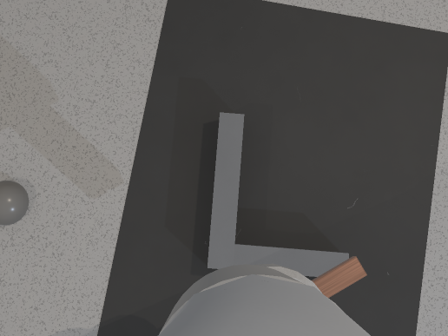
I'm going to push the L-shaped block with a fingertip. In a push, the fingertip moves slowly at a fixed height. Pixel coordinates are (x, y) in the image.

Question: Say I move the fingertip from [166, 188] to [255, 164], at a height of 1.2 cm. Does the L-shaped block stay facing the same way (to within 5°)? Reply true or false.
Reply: false

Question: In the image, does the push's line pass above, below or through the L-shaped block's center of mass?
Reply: Above it

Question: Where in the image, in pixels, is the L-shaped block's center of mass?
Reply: [251, 219]
